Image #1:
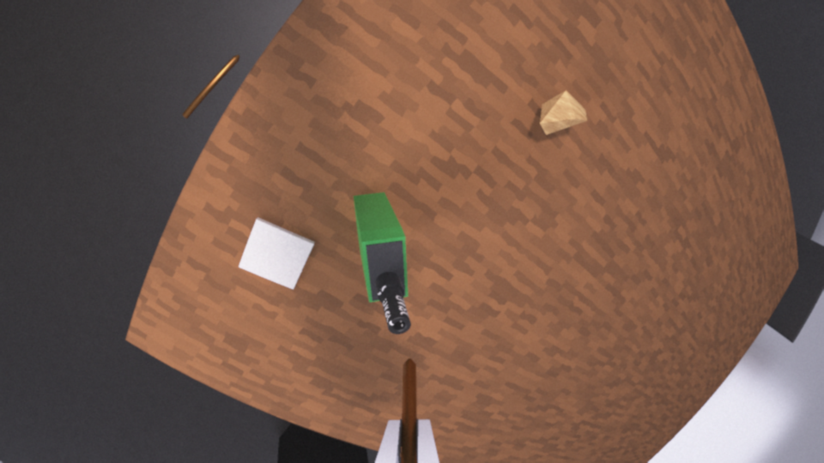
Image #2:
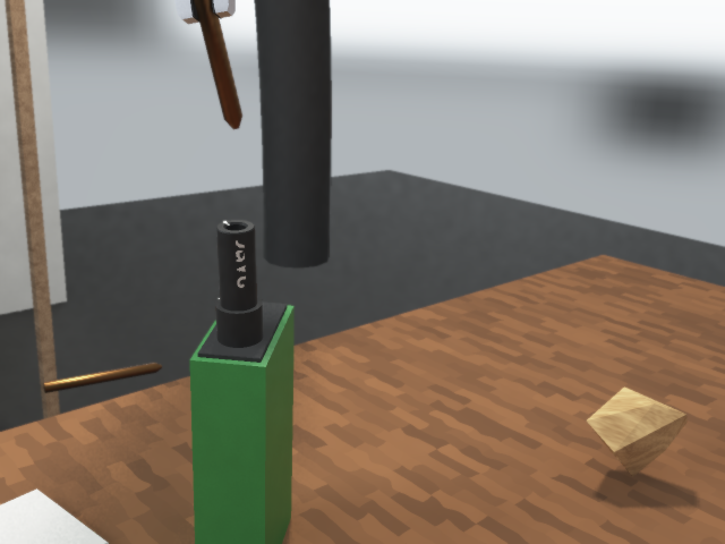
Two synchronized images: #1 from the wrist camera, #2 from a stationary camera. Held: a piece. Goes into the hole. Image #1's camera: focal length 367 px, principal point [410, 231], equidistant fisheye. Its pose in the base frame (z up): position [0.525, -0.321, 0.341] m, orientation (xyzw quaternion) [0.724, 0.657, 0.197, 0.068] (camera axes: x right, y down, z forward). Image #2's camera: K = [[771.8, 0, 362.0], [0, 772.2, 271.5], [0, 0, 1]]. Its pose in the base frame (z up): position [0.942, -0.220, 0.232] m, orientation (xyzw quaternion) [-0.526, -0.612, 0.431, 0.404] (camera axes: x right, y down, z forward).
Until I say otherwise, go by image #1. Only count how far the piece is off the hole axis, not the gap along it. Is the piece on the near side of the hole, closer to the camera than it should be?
Yes

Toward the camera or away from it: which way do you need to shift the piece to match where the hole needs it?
Away

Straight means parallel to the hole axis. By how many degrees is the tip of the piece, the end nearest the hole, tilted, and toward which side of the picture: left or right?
12° to the right

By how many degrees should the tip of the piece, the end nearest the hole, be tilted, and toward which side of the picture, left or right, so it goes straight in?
12° to the left

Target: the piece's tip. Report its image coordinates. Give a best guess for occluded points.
[409, 359]

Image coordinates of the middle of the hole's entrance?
[399, 326]

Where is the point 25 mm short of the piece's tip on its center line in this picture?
[409, 397]

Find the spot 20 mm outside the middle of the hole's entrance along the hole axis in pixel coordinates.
[405, 348]

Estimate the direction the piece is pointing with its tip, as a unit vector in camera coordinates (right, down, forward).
[0.00, -0.49, 0.87]

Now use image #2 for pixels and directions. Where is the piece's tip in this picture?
[236, 128]

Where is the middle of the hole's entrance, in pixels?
[235, 226]

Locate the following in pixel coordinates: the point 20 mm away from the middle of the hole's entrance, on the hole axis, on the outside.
[233, 175]

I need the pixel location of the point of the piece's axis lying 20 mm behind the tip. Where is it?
[222, 74]

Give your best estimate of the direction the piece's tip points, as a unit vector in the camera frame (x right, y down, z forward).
[0.18, 0.90, 0.39]

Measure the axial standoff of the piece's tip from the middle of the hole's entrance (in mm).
36

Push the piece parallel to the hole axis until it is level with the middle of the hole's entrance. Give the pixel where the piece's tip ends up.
[239, 218]

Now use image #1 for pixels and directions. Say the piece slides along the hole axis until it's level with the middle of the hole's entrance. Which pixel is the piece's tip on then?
[398, 317]
